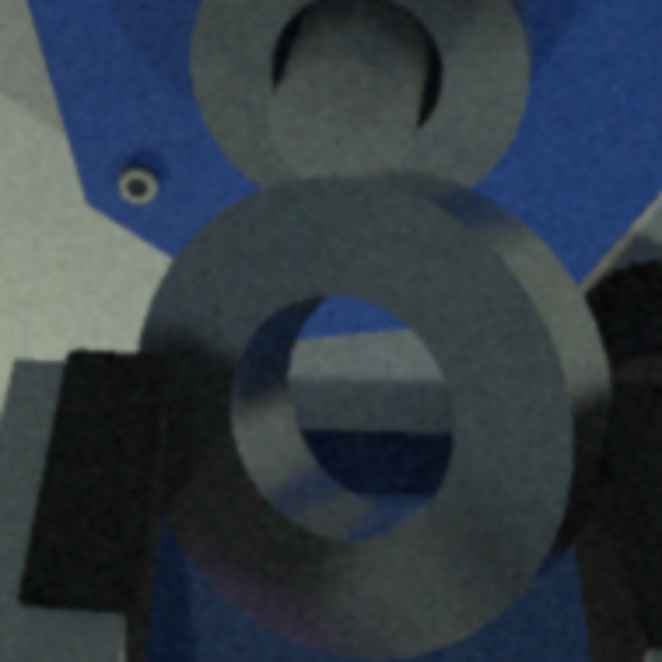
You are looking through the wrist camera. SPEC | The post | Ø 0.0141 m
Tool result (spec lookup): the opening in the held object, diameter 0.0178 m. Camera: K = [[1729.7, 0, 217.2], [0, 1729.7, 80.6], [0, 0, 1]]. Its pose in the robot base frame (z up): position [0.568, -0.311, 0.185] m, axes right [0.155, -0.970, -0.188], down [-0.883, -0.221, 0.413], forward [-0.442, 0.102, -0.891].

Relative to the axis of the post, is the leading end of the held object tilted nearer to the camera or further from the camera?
Further

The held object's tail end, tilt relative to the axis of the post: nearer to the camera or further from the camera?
Nearer

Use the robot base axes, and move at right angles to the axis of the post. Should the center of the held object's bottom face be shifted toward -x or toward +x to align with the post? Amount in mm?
+x, 3 mm

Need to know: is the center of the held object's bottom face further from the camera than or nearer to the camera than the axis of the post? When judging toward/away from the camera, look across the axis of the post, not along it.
Further

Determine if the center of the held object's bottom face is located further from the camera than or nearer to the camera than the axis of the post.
Further

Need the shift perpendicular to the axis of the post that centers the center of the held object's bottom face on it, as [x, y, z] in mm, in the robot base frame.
[2.9, 9.3, 0.0]

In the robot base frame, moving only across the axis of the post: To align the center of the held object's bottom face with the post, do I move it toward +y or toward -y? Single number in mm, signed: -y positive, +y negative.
-9

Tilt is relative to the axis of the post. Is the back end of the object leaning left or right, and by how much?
Left, 22°

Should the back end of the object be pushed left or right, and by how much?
Right, 22°

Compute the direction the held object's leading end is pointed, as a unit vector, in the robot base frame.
[-0.29, -0.37, -0.88]

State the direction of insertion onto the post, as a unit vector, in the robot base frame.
[0.00, 0.00, -1.00]

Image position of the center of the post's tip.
(341, 125)

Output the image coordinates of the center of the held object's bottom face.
(392, 393)

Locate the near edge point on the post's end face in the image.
(355, 60)

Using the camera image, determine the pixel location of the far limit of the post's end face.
(328, 187)

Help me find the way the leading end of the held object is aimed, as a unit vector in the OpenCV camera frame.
[0.48, -0.02, 0.88]

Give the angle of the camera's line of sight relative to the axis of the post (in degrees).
27 degrees

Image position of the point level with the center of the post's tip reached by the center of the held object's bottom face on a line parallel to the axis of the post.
(429, 173)
